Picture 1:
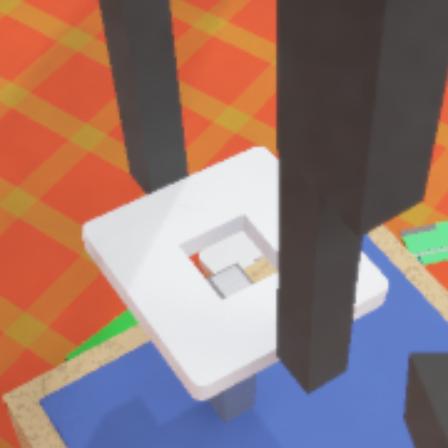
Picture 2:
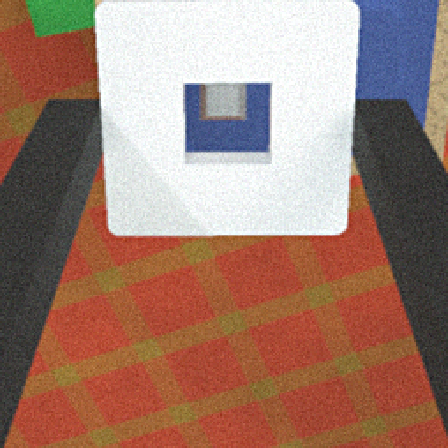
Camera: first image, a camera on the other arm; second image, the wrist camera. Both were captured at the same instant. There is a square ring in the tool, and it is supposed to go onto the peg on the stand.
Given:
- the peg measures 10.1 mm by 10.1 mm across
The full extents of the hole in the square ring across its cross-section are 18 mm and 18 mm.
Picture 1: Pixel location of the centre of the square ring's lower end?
(231,272)
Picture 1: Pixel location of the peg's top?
(231,281)
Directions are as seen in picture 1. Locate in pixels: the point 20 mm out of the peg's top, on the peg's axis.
(231,228)
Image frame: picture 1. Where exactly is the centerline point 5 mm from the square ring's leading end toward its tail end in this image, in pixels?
(233,258)
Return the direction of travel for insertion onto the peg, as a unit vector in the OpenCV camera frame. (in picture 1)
[0.02, 0.57, 0.82]
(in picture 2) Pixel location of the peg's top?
(223,101)
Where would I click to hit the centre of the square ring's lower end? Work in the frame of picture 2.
(227,113)
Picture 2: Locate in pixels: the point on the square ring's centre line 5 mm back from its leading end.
(227,122)
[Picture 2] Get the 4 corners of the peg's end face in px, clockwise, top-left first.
(207,86), (239,86), (238,116), (207,116)
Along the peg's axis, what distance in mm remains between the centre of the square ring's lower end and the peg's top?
5.2 mm
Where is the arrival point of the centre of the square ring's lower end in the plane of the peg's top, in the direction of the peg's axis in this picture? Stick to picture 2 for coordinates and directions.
(227,103)
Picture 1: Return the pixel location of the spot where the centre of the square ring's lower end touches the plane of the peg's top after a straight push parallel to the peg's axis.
(231,285)
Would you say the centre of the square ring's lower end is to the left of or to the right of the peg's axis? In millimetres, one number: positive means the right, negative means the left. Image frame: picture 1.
0.1
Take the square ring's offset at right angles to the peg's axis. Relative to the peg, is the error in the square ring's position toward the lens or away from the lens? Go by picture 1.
Toward the lens
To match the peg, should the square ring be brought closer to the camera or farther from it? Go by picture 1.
Farther
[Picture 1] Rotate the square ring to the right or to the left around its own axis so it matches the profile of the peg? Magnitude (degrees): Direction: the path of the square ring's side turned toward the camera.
0 degrees
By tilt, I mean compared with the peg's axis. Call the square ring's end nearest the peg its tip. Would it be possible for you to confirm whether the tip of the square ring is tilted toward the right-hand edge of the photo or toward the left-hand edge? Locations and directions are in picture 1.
It is tilted toward the left-hand edge.
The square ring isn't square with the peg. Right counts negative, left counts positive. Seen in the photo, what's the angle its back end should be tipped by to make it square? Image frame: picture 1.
3°
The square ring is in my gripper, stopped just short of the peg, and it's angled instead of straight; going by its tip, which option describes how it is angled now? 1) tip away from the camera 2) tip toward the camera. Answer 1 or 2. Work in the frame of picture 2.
1
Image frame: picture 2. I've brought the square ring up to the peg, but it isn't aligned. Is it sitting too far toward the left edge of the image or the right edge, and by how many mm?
The right edge, 0.9 mm
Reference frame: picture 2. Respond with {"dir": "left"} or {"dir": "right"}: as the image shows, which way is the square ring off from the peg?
{"dir": "right"}
